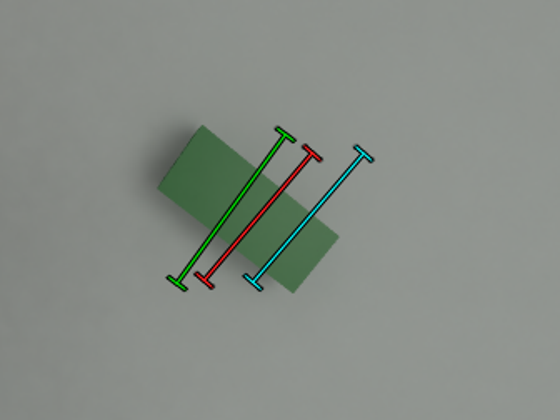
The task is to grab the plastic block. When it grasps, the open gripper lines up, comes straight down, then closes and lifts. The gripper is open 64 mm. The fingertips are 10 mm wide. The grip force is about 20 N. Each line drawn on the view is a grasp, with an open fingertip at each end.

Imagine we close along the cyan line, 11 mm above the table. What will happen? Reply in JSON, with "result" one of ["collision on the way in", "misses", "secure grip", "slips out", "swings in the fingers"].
{"result": "secure grip"}
